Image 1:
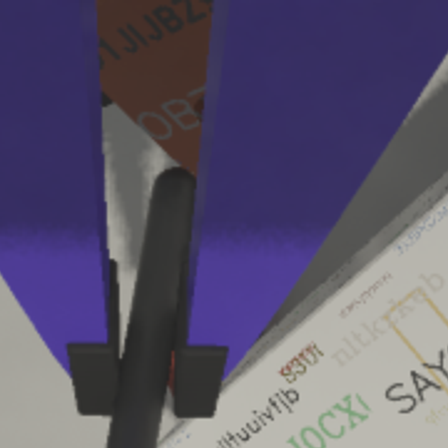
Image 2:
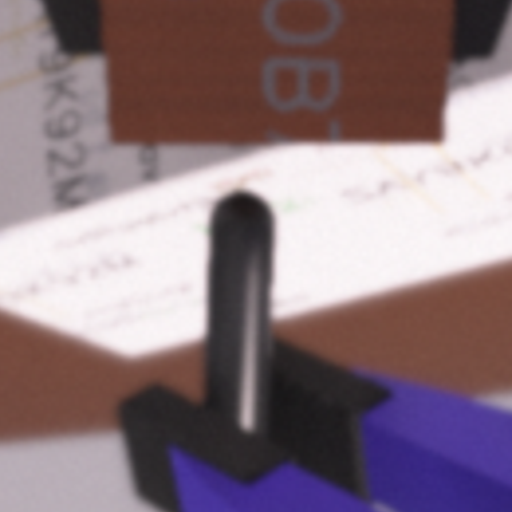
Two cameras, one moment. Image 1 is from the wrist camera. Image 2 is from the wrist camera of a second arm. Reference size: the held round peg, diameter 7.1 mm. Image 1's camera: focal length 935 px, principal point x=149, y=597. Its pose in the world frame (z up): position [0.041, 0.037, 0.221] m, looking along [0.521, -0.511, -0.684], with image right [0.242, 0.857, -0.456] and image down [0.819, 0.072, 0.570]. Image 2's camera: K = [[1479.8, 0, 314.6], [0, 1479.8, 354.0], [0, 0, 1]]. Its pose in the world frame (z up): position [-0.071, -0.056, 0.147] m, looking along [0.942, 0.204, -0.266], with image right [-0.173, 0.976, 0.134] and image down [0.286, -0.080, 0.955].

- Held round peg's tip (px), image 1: x=179, y=171
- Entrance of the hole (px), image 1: x=220, y=112
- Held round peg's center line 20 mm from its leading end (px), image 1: x=156, y=304
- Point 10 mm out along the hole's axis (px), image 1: x=208, y=173
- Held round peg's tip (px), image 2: x=243, y=192
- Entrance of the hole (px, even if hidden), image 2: x=273, y=78
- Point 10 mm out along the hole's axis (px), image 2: x=273, y=177
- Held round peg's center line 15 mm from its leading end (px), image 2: x=238, y=326
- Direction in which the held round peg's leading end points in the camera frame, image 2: [0.06, -0.87, -0.49]
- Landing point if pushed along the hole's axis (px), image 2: x=242, y=85
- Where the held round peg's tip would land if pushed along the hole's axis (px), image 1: x=193, y=106
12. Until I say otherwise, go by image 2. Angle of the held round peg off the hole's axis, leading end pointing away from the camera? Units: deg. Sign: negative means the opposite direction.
-5.0
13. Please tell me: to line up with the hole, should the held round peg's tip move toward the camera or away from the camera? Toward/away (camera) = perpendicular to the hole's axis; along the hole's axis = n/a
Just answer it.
Away
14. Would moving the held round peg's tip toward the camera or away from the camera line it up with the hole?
Away
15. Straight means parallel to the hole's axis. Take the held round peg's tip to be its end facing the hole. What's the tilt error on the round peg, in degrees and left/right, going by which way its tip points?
2.7° right
